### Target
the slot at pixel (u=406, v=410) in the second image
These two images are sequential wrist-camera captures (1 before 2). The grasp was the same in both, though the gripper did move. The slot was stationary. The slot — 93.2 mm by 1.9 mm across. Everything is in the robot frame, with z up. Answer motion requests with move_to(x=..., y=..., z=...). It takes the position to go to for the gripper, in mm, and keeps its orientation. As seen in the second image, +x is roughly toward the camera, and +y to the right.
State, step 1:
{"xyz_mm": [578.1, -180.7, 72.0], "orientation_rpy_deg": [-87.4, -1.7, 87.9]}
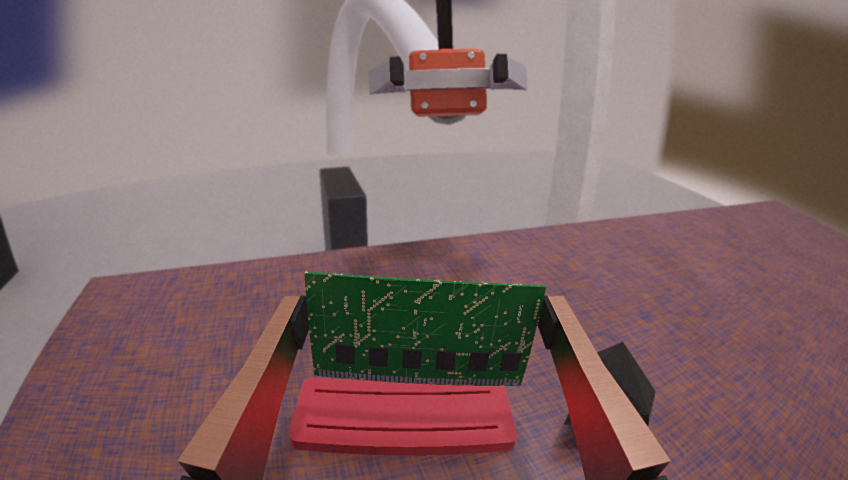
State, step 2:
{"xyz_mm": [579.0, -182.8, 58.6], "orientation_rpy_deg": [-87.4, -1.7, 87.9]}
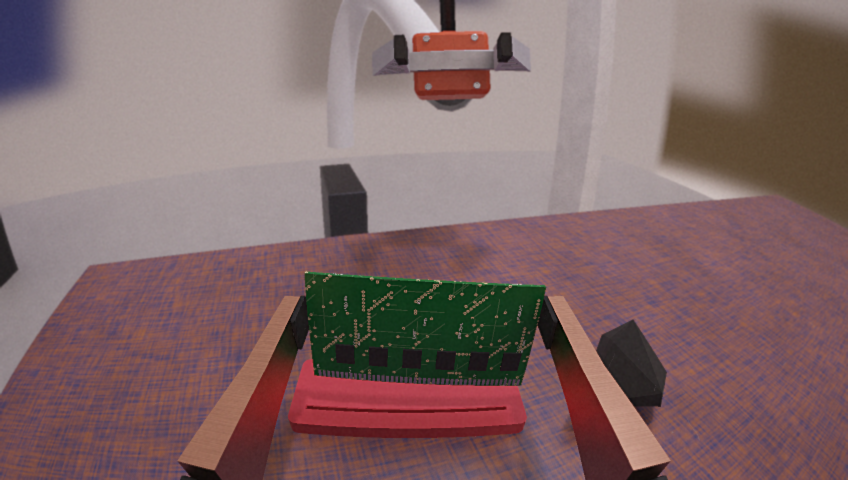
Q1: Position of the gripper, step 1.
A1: [578.1, -180.7, 72.0]
